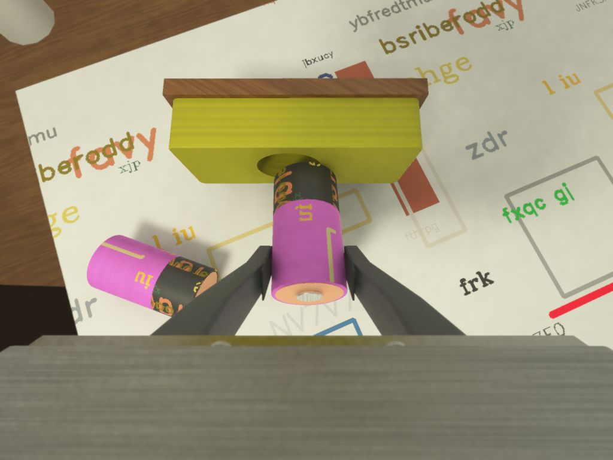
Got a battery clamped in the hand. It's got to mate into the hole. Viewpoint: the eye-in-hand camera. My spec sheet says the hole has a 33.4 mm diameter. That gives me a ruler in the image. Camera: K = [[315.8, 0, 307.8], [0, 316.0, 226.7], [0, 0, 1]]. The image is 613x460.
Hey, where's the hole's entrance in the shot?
(289, 167)
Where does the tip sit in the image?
(305, 182)
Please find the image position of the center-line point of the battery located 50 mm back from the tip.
(308, 270)
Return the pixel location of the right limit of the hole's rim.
(321, 167)
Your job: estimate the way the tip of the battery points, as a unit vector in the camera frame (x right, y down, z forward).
[-0.04, -0.87, 0.50]
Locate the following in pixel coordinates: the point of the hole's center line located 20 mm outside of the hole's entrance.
(289, 204)
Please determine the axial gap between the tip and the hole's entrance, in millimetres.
6.5 mm
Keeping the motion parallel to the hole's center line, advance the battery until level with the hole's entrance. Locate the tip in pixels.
(305, 170)
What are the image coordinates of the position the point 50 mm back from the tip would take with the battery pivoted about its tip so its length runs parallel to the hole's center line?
(305, 278)
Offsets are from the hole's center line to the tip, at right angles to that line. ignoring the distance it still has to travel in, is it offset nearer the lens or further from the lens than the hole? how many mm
further from the lens, 4.6 mm
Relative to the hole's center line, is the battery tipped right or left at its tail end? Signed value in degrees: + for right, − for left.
1.3
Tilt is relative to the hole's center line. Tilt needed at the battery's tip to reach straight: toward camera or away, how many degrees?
Toward, 18.0°
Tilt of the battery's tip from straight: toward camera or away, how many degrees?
Away, 18.0°
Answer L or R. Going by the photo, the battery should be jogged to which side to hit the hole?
L
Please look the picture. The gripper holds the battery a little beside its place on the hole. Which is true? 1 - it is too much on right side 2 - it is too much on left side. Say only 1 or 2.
1
